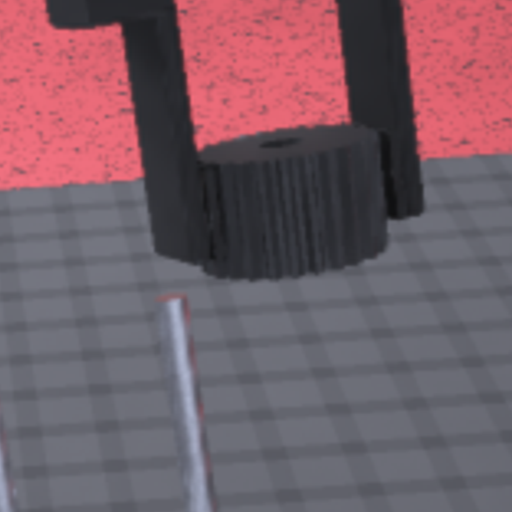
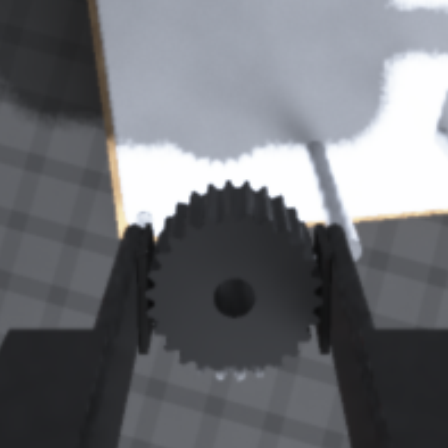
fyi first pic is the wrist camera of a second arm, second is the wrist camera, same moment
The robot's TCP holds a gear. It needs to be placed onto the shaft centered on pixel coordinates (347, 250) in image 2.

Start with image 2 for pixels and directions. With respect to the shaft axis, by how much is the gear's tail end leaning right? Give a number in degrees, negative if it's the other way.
0

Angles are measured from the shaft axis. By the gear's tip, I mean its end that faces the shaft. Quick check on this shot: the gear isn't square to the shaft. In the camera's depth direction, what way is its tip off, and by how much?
Away from the camera, 2°

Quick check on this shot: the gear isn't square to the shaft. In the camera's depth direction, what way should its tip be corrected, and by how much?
Toward the camera, 2°

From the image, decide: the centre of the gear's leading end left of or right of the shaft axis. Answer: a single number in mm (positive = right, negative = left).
-21.9

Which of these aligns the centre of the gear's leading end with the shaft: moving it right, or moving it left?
right

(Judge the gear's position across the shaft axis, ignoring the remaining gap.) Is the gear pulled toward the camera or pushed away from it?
pulled
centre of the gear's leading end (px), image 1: (294, 256)
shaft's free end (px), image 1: (170, 297)
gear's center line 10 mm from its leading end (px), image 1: (287, 196)
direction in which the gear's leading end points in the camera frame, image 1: [0.16, 0.93, 0.33]
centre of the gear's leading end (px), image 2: (233, 254)
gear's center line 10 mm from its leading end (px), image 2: (234, 276)
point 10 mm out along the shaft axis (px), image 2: (354, 273)
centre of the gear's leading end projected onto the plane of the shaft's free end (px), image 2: (233, 250)
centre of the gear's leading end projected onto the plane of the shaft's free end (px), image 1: (296, 268)

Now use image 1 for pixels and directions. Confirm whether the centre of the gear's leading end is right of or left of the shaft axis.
right

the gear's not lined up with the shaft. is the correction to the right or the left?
to the left

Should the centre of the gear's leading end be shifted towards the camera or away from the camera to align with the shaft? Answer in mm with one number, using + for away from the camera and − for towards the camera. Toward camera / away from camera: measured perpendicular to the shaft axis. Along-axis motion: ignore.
-8.1

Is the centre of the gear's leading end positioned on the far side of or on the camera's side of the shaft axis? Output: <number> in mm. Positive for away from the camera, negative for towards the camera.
8.1
